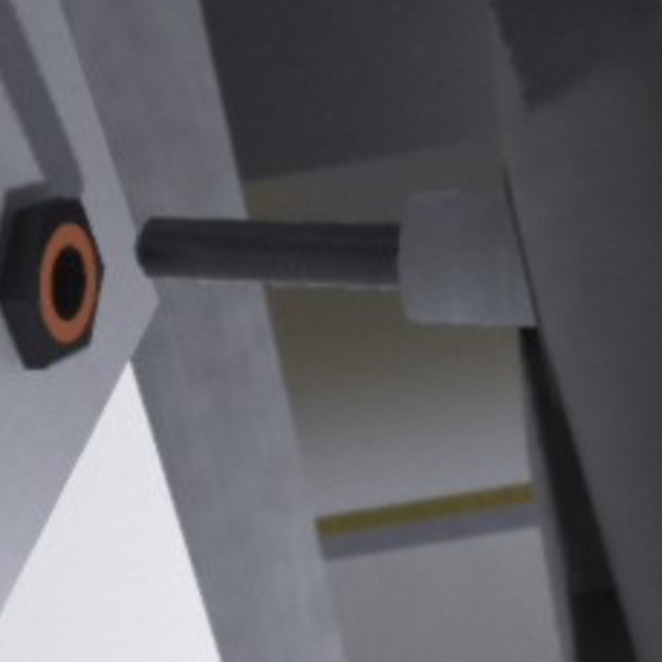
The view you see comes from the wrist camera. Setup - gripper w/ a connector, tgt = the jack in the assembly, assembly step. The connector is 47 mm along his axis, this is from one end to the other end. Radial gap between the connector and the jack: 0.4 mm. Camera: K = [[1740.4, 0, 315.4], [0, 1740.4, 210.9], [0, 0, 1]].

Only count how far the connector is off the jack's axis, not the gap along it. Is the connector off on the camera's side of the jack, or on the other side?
the other side

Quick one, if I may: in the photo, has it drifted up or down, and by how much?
Up, 2.3 mm

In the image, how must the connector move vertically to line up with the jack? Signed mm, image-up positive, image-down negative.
-2.3 mm
